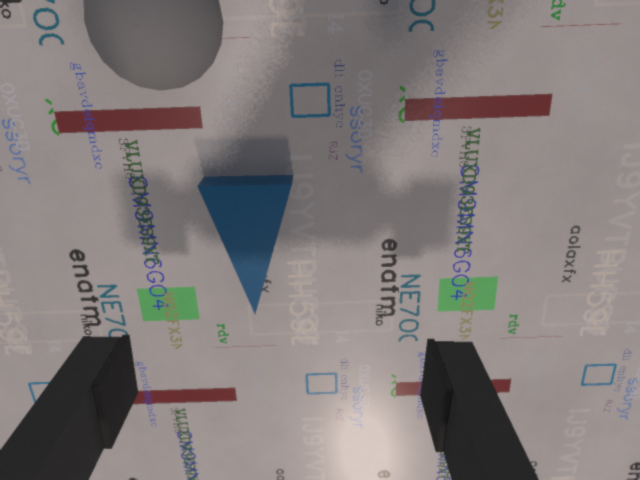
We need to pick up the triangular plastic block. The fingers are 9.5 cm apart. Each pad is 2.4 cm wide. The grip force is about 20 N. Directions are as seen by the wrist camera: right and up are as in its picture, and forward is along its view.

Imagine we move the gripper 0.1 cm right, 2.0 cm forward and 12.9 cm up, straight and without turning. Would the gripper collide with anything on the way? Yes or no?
Yes

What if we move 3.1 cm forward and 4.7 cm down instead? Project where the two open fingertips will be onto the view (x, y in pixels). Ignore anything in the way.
[163, 465] and [407, 468]
